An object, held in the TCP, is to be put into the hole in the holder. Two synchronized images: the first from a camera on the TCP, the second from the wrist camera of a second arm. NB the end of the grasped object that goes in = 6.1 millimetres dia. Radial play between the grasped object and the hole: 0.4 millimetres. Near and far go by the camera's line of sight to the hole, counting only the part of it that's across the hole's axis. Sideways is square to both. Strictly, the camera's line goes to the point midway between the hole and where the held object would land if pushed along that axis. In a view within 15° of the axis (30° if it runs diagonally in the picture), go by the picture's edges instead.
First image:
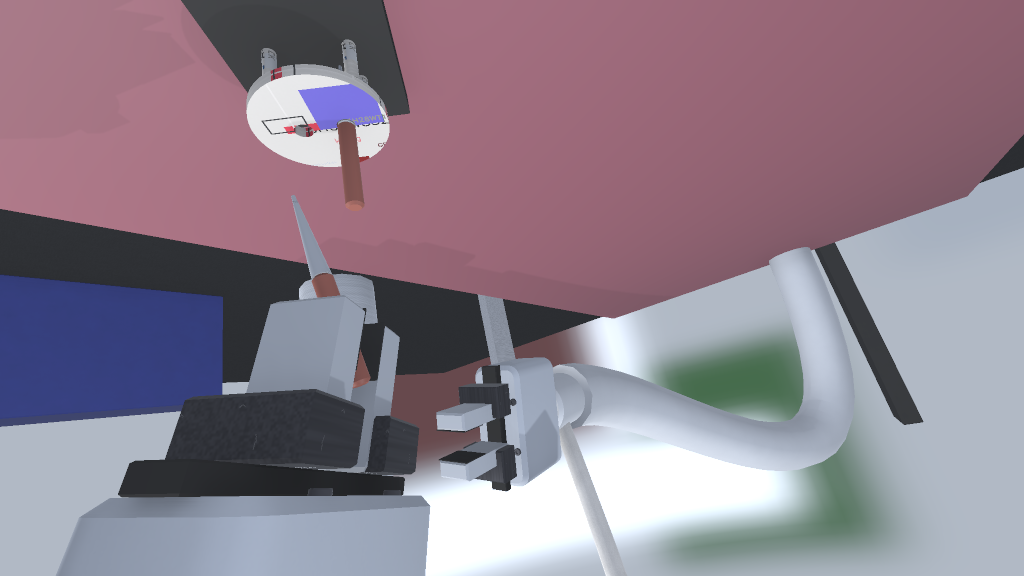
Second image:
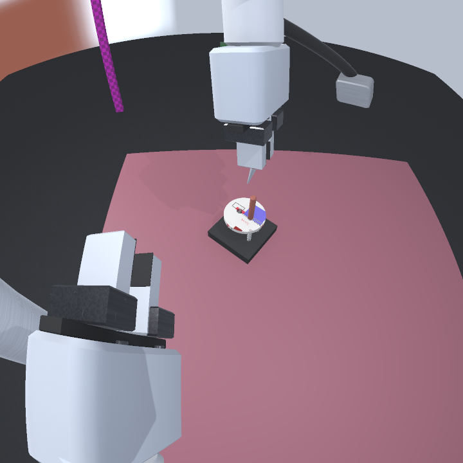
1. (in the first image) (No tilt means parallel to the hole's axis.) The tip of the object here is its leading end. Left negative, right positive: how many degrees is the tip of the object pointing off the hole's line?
-13°

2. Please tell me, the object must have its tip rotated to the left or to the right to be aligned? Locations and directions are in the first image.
To the right.

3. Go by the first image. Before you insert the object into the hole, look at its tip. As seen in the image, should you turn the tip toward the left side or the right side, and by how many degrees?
The right side, 13 degrees

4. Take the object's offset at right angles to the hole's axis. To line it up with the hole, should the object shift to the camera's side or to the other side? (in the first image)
the other side

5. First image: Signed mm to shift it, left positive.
-4.8 mm
